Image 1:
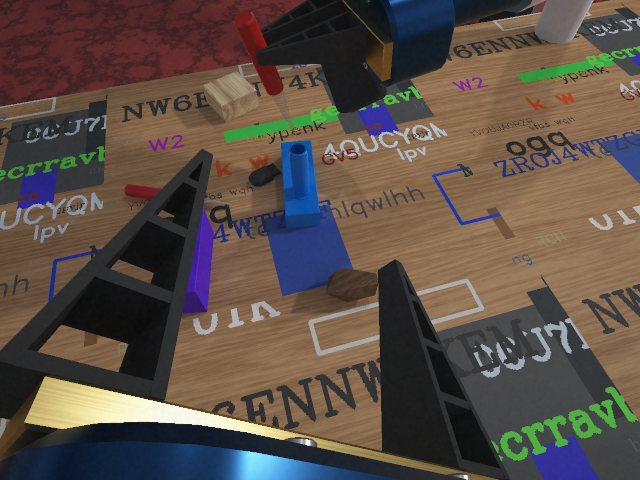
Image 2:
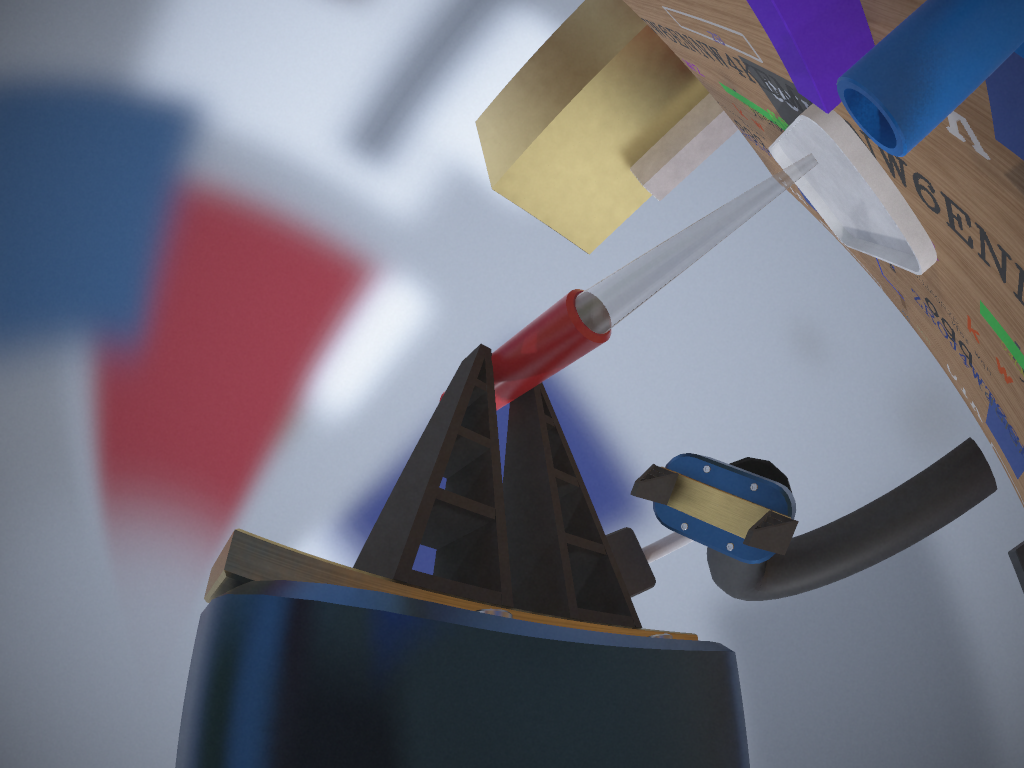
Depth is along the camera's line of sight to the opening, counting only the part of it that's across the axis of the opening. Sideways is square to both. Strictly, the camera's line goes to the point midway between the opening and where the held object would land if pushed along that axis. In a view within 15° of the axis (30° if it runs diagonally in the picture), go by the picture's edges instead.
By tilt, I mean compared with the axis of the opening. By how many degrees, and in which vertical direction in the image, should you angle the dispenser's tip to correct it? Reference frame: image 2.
6° up
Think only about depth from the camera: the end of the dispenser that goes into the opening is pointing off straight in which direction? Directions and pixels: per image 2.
Toward the camera
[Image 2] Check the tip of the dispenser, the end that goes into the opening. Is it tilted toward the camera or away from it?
Toward the camera
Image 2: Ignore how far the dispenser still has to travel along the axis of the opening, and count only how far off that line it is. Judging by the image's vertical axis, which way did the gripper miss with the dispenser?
Up
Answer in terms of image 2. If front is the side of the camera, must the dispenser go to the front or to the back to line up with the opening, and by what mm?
To the back, 1 mm.
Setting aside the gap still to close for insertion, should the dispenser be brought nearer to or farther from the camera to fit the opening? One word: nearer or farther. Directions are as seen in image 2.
farther
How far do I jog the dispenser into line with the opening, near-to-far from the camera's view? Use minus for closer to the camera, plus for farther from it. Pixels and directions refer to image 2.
+1 mm
